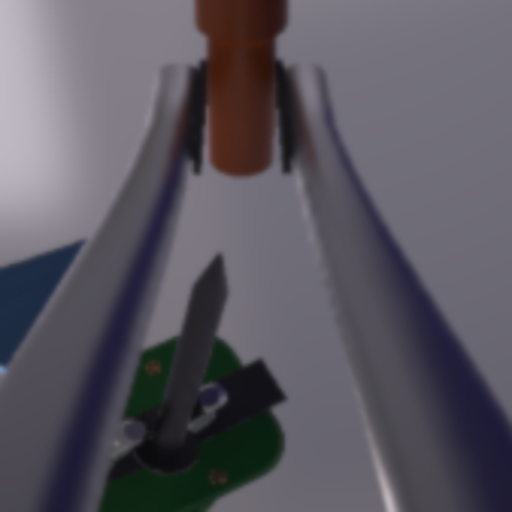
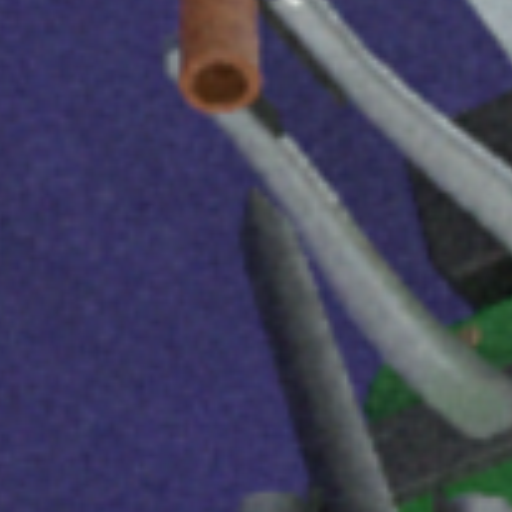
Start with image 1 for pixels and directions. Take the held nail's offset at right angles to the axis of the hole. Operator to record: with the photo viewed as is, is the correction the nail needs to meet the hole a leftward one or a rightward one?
Rightward
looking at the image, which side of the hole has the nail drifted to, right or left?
left
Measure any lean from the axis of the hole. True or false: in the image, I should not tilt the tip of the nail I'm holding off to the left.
False
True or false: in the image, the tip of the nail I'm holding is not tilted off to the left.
True
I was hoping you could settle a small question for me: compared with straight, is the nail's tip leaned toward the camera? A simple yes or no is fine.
Yes
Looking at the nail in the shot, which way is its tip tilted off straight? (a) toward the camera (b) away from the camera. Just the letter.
a
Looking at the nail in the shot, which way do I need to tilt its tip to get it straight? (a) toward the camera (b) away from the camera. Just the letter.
b
